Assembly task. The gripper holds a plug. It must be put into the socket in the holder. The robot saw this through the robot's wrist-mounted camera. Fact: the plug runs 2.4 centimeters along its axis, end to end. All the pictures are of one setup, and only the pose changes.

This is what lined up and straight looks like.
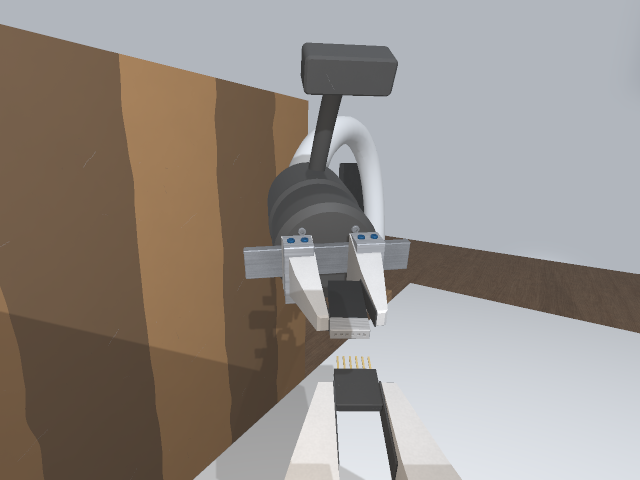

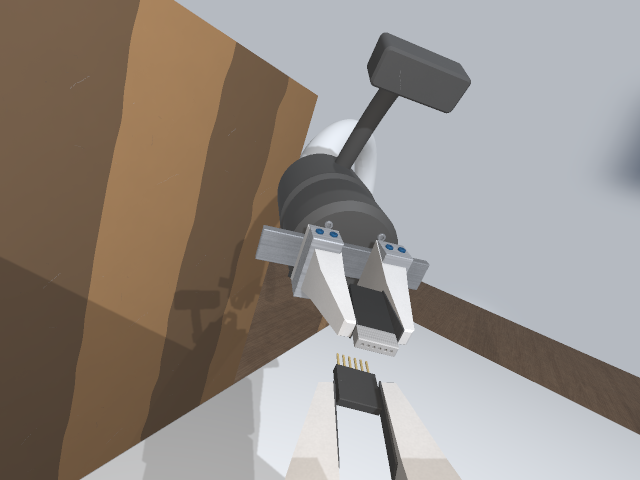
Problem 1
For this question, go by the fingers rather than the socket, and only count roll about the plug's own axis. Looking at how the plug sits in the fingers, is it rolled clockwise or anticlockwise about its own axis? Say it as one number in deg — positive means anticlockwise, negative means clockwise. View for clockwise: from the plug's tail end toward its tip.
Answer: -19

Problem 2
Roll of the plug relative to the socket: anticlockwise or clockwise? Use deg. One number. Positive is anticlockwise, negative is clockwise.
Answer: -3

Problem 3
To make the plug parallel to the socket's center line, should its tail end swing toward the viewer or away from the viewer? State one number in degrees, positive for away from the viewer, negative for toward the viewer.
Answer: +2

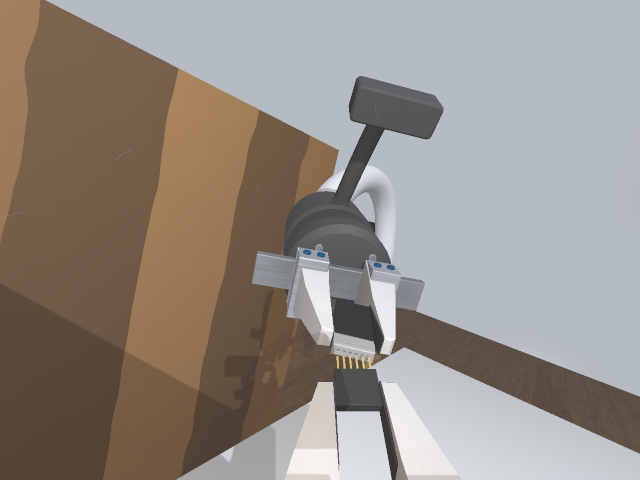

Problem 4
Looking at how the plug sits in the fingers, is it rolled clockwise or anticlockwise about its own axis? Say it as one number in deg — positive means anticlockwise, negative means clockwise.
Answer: 0

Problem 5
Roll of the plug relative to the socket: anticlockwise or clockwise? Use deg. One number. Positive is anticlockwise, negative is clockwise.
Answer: +11

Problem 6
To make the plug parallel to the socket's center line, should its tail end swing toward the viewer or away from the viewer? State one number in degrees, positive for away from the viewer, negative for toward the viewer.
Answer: -9

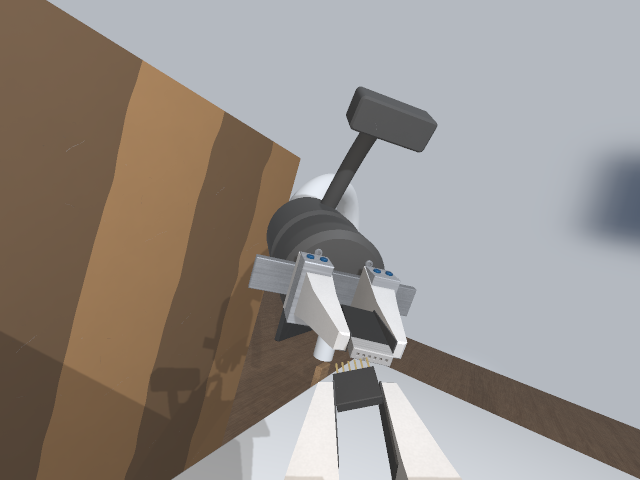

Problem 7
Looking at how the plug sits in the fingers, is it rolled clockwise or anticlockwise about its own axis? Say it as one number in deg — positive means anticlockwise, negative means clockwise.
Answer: +13

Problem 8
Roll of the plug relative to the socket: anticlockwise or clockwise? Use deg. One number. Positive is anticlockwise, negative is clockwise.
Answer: +28

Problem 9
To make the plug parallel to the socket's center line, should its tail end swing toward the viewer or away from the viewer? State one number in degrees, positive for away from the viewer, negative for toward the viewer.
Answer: -1

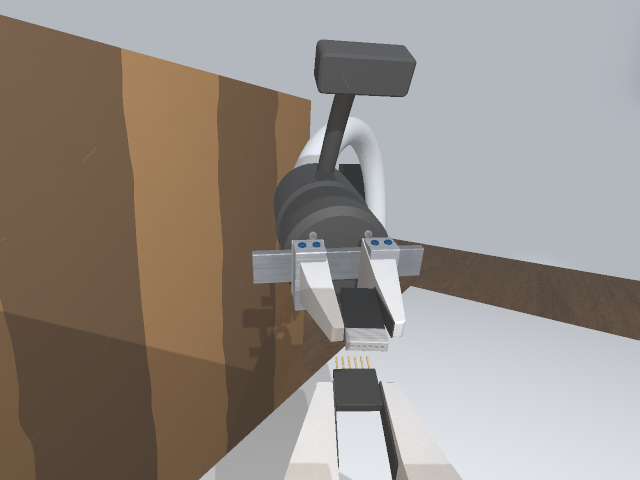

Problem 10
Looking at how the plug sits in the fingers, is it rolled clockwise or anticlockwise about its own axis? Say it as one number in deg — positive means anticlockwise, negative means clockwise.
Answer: 0

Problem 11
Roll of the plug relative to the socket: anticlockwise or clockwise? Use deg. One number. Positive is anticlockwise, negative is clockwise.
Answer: +1

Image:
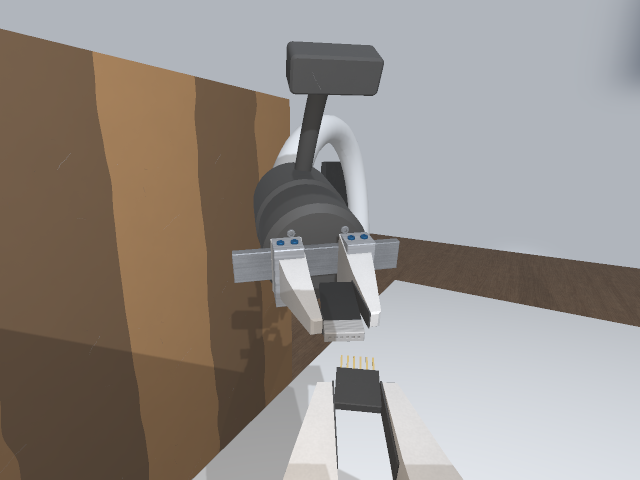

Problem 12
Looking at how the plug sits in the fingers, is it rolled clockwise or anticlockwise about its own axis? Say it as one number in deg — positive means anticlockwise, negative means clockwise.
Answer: 0

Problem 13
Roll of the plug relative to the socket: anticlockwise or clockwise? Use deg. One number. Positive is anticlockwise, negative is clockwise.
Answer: 0

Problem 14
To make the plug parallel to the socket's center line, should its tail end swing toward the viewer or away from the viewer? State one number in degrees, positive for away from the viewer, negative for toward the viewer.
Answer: +2

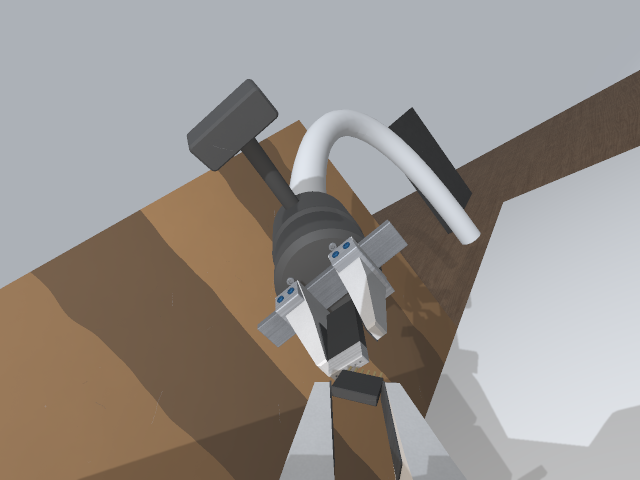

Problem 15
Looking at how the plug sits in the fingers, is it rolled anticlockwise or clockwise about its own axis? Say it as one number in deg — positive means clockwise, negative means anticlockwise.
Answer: +4

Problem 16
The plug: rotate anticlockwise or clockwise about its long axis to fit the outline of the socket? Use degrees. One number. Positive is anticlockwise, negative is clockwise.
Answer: +40

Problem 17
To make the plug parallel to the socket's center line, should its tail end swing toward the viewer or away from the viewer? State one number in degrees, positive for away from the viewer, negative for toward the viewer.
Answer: +27

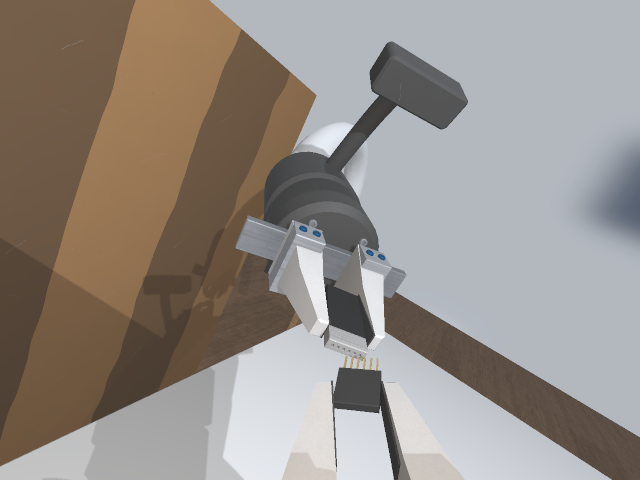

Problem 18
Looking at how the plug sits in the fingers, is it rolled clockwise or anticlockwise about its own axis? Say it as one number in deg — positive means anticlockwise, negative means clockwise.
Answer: +6

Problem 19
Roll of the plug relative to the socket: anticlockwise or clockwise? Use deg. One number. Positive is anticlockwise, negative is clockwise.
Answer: +31

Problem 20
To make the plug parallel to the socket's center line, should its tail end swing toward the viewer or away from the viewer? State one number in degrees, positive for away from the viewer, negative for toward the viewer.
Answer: +2
